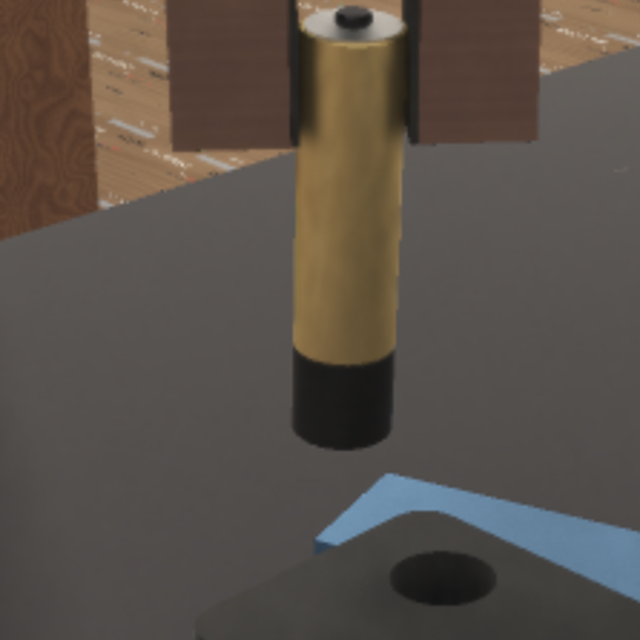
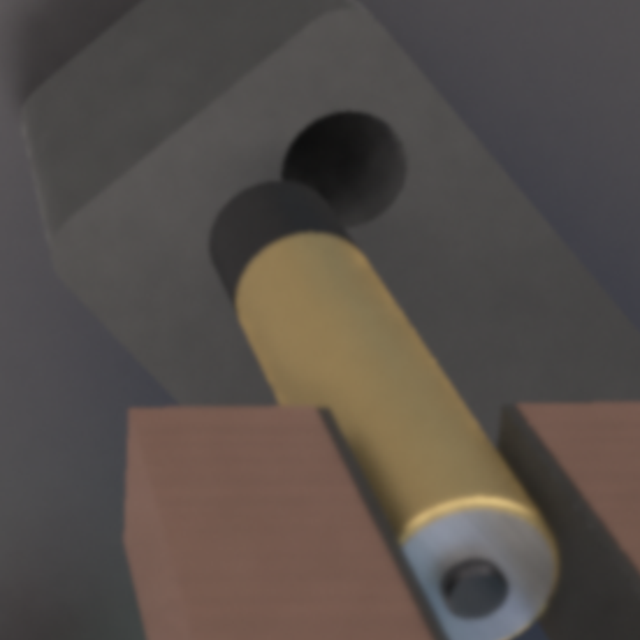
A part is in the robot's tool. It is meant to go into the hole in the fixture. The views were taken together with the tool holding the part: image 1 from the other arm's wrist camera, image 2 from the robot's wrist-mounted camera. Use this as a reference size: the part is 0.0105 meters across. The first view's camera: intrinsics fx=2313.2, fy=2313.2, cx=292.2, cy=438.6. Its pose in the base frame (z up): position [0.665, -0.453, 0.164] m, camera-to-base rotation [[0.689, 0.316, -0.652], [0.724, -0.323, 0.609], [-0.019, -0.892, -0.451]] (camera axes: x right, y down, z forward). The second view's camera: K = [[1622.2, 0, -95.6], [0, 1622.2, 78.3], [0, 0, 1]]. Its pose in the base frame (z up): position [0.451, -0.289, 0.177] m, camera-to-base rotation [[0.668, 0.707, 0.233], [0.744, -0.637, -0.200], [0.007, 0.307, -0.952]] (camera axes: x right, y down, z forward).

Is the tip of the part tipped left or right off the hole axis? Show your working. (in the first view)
Tip at (341, 428)
30 mm back along its center line: (349, 161)
If it were straight, that would be at (338, 156)
The difference has a component of 10.7 px right
At about 10.15 px/mm, that's 10.7 / 10.15 = 1.1 mm
Its rear end leans asin(1.1 / 30) = 2° that way, so its tip points left
Answer: Left

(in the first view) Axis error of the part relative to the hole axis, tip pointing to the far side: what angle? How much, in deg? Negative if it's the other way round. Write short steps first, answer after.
If it were straight, the part would be seen about 63° from end-on
It's seen about 61° from end-on
Its rear end leans 63 - 61 = 2° to the near side, so its tip points to the far side
Answer: 2

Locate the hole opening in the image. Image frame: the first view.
(443, 578)

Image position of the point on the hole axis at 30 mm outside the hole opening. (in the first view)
(446, 323)

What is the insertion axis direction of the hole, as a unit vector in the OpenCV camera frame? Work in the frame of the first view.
[0.02, 0.89, 0.45]

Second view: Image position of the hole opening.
(344, 170)

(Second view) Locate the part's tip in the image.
(271, 237)

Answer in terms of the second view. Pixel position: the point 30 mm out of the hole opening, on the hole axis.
(450, 315)

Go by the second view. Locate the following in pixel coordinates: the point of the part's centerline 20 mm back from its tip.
(343, 362)

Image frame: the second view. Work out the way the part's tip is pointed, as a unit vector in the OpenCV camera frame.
[-0.04, -0.35, 0.94]

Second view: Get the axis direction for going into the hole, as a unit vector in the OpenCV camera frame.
[-0.01, -0.31, 0.95]

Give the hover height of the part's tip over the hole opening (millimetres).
17.9 mm

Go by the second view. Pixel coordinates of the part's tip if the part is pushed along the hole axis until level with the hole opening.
(228, 159)

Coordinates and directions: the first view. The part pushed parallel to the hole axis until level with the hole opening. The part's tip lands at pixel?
(343, 576)
